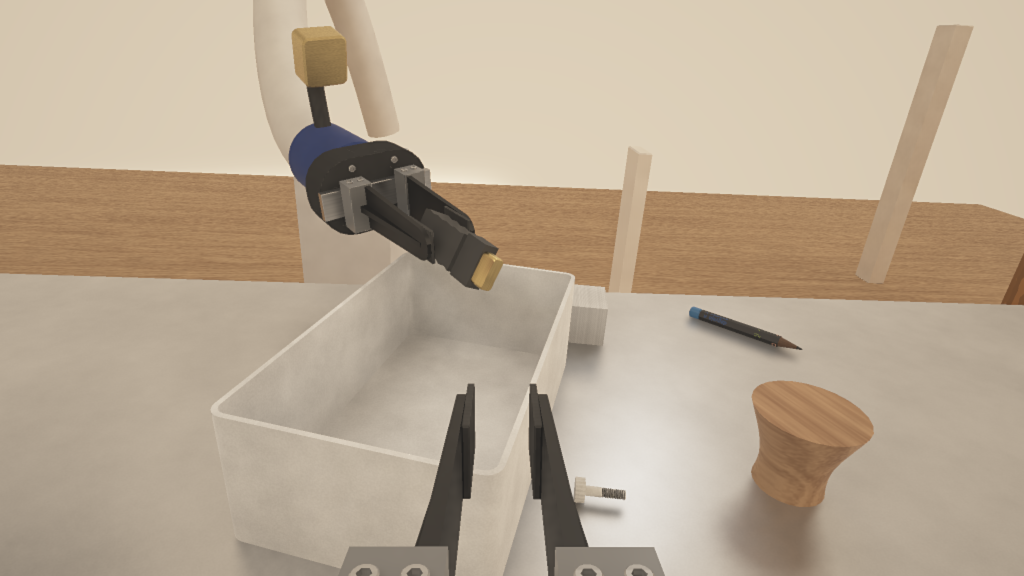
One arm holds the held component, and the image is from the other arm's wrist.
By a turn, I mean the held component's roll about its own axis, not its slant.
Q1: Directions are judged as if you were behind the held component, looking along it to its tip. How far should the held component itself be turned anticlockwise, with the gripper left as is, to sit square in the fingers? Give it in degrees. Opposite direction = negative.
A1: -31
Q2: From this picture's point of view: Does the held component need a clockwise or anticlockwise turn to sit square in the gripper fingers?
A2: Anticlockwise
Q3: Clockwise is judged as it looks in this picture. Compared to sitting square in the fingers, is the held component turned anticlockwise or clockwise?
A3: Clockwise
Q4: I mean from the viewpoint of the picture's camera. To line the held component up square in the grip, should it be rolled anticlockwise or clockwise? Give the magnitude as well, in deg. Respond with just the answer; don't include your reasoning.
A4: Anticlockwise, 31 degrees
